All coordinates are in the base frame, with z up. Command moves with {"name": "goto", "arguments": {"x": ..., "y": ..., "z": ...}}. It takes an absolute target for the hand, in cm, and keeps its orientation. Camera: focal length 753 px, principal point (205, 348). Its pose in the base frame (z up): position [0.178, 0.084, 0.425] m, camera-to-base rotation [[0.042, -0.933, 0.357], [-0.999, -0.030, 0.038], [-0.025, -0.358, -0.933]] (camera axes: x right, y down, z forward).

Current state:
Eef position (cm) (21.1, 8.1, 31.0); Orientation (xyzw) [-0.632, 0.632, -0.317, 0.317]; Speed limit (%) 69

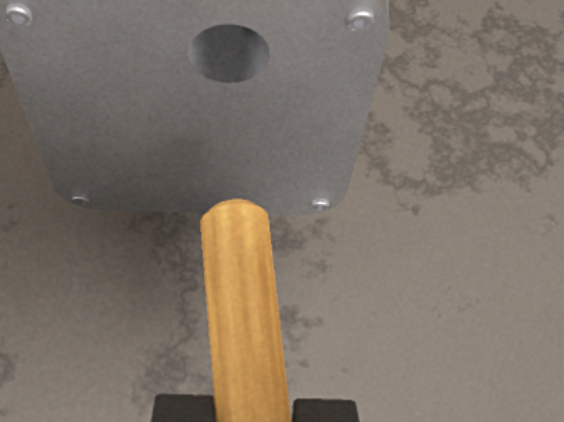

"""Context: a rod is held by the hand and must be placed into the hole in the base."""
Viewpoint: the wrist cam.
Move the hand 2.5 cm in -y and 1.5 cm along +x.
{"name": "goto", "arguments": {"x": 22.6, "y": 5.6, "z": 31.0}}
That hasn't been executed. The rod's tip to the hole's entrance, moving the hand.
{"name": "goto", "arguments": {"x": 24.0, "y": 8.3, "z": 31.5}}
